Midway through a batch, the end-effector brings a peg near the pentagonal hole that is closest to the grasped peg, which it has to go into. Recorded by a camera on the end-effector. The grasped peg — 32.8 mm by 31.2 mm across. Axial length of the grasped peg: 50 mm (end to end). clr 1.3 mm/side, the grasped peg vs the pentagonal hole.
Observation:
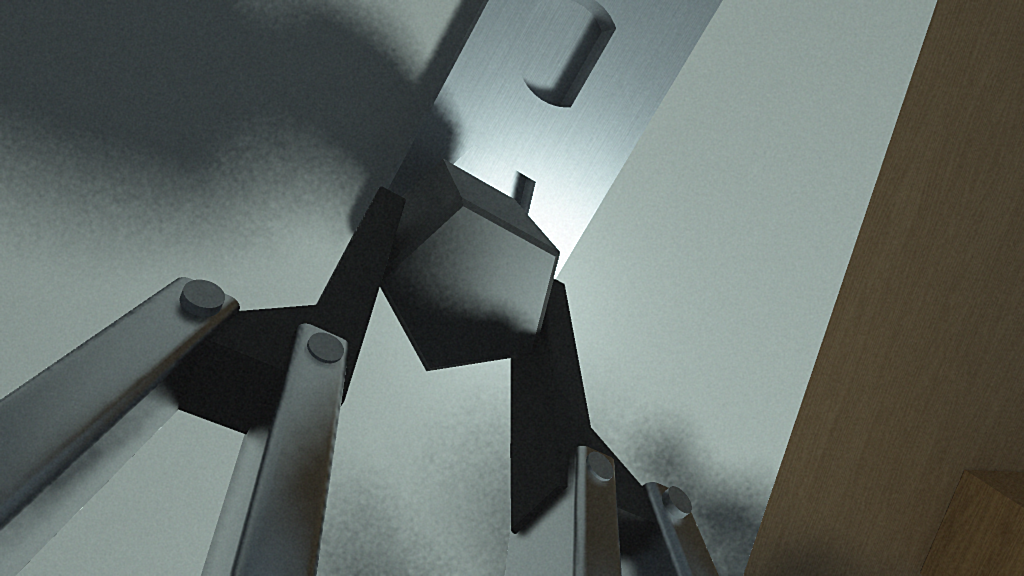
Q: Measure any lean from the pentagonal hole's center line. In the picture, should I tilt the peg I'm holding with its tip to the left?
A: Yes

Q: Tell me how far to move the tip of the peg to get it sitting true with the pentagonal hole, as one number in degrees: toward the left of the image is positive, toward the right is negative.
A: 2.4°

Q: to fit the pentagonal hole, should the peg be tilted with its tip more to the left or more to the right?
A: left

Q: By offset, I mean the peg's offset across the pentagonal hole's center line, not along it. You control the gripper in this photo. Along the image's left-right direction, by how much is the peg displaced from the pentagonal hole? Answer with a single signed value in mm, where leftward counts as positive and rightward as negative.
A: +12.6 mm

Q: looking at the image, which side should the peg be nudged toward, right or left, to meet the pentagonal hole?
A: right

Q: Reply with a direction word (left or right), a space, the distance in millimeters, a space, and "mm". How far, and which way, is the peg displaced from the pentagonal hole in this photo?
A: left 12.6 mm

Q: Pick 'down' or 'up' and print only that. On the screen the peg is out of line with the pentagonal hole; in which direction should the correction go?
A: down
